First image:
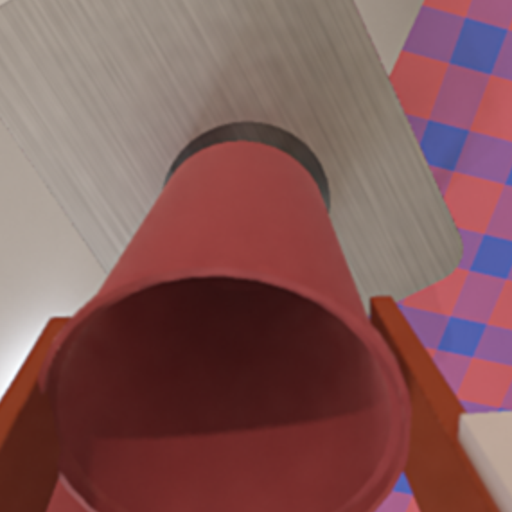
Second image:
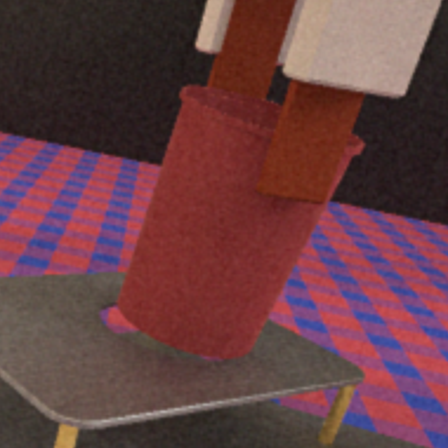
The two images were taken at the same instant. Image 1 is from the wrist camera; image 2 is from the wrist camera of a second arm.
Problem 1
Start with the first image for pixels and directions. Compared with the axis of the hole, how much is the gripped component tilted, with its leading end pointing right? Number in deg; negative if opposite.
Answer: 5
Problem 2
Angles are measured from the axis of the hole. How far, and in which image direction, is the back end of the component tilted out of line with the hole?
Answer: 5° to the left
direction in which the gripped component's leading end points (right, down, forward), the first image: [0.05, -0.30, 0.95]
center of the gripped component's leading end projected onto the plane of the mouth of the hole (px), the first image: (241, 216)
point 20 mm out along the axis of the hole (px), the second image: (186, 273)
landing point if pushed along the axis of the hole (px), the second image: (181, 330)
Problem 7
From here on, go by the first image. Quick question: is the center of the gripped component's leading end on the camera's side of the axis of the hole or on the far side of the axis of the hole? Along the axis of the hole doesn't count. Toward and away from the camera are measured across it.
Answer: far side
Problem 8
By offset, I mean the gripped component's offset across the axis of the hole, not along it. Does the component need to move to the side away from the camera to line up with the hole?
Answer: No
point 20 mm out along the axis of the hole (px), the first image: (250, 232)
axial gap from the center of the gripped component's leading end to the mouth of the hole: 4 mm
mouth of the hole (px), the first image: (246, 204)
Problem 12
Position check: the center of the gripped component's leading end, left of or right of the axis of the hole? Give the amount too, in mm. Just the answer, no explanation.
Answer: left, 2 mm
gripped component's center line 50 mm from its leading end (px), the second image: (243, 182)
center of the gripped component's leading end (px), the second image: (184, 321)
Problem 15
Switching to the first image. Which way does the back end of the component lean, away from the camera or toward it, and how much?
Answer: Away from the camera, 3 degrees.
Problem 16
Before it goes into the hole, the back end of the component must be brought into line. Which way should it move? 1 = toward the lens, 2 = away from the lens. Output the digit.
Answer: 1
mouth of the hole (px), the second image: (170, 327)
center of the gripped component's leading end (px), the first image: (241, 220)
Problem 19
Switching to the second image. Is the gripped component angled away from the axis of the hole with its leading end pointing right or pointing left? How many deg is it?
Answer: left, 5°
